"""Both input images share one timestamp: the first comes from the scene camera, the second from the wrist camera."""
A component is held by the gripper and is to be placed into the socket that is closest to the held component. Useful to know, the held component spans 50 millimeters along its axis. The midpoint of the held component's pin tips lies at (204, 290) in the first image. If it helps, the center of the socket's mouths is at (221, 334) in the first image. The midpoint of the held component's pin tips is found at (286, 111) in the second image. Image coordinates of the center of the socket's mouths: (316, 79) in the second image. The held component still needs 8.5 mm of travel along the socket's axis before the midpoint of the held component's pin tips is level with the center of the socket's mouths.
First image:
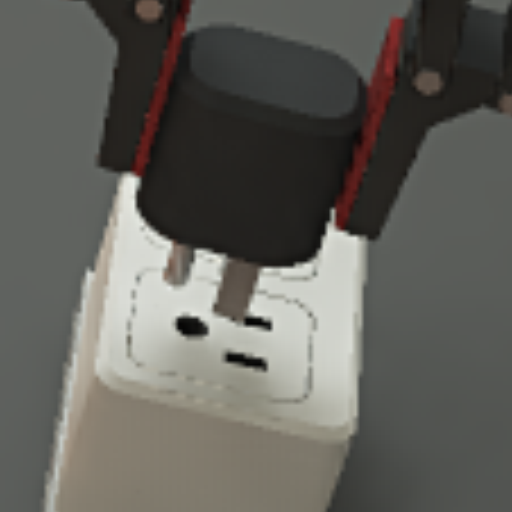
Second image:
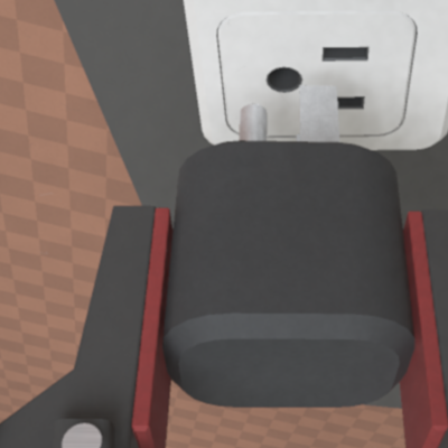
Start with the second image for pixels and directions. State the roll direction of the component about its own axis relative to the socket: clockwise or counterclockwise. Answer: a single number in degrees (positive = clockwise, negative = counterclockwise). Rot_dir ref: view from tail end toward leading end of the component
3

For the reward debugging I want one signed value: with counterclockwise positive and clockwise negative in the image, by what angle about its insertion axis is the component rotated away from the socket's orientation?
-3°

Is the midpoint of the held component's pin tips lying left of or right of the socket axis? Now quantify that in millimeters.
5.5 mm left

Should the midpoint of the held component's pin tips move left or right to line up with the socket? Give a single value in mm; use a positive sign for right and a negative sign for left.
5.5

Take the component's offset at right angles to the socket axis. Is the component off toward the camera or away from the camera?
toward the camera

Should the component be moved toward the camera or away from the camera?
away from the camera

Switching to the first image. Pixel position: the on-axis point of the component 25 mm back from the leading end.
(238, 183)

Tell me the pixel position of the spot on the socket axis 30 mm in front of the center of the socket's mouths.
(262, 208)

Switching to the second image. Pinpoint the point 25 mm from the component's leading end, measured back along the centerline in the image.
(287, 227)

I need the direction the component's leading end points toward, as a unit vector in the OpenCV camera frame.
[-0.02, -0.80, 0.60]

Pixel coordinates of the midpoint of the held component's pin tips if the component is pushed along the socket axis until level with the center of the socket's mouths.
(286, 77)

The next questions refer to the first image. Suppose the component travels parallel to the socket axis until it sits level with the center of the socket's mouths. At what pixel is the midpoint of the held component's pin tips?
(193, 325)

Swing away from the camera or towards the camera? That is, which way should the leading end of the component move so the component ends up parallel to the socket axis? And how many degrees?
0 deg

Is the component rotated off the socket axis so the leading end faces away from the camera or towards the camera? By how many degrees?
0 deg
